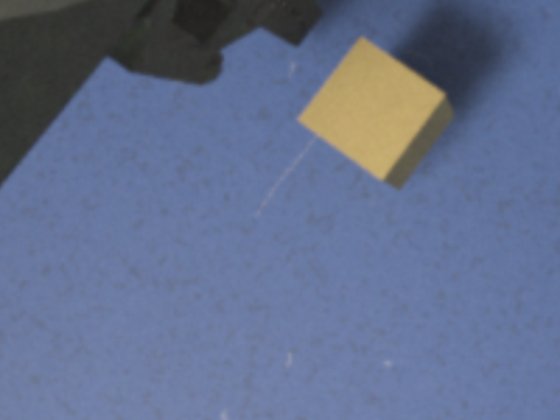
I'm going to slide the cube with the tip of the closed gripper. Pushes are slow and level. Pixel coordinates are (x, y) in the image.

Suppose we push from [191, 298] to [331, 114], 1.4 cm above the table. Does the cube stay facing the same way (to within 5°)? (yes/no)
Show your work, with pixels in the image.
In the image, it goes mostly up.
The center of mass is at [381, 117]. Projected to the push's height, it's at [378, 114].
The push's line passes left of the center of mass.
Pushing up, left of the center of mass, turns it clockwise.
Answer: no
